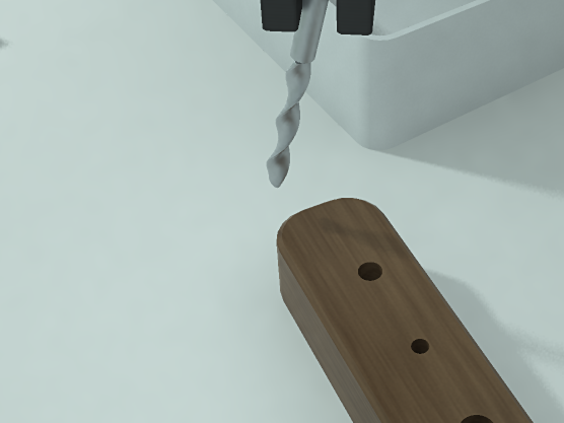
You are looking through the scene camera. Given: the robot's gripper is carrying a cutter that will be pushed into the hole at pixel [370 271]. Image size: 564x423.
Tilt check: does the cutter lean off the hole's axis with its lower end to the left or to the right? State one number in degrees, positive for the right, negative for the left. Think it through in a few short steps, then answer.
Lower end at (274, 179)
50 mm back along its center line: (305, 42)
If it were straight, that would be at (263, 37)
The difference has a component of 41.6 px to the right
At about 3.99 px/mm, that's 41.6 / 3.99 = 10.4 mm
Its upper end leans asin(10.4 / 50) = 12° that way, so its lower end points to the left
So: -12
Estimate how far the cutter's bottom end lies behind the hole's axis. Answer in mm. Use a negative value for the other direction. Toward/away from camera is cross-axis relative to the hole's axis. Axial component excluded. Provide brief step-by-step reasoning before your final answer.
Lower end at (274, 179), hole at (370, 271)
Gap along the axis ≈ 11.1 mm
Pushed straight in, it lands at (276, 207)
Its miss has a component of 69.2 px away from the viewer
Scale that way ≈ 2.6 px/mm
Offset = 69.2 / 2.6 = 26.6 mm
So: 26.6
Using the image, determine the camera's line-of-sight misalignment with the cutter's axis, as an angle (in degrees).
46°
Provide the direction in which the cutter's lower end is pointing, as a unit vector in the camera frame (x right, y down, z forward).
[-0.28, 0.75, 0.60]
